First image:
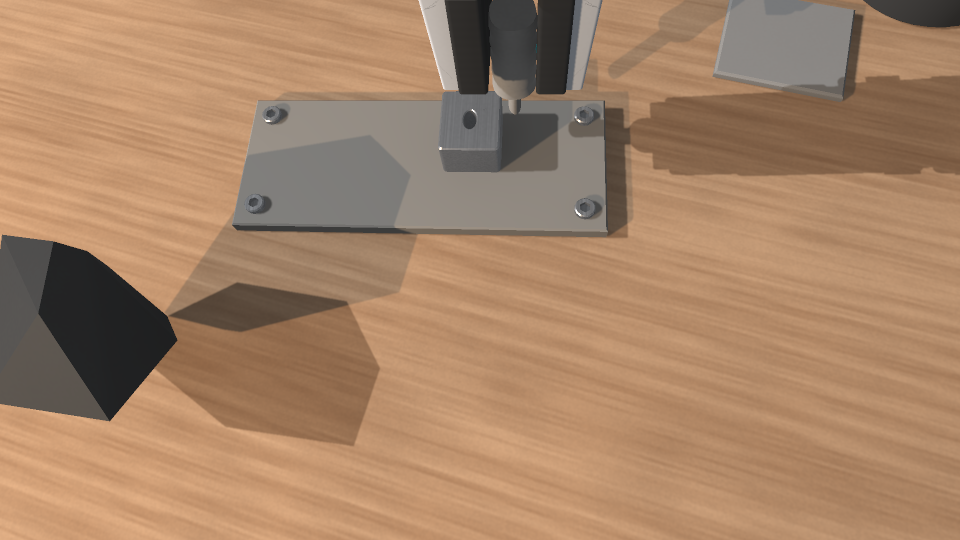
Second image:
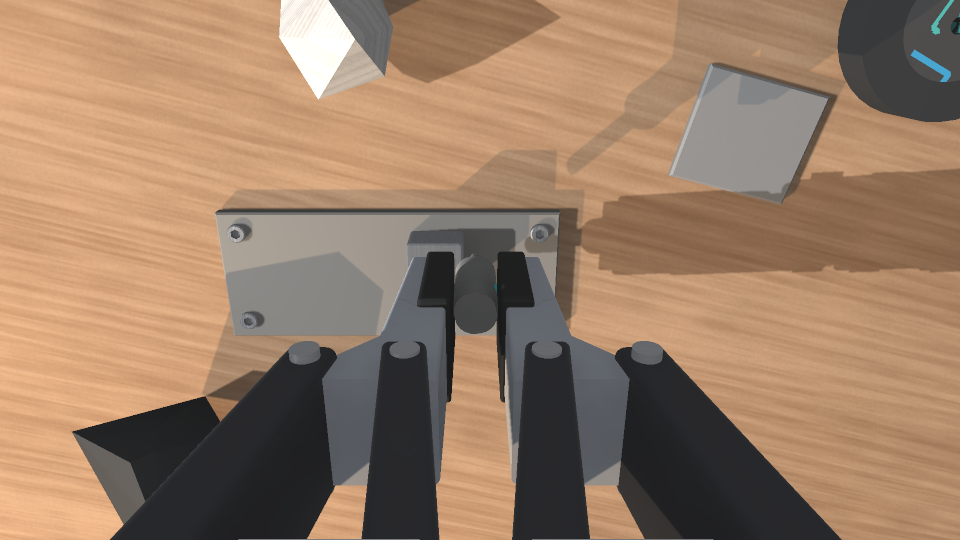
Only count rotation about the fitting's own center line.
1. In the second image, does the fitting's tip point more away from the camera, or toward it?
away

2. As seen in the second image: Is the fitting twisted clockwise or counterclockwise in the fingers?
counterclockwise

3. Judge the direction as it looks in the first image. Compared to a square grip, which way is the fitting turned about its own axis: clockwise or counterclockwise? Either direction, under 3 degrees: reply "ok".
counterclockwise
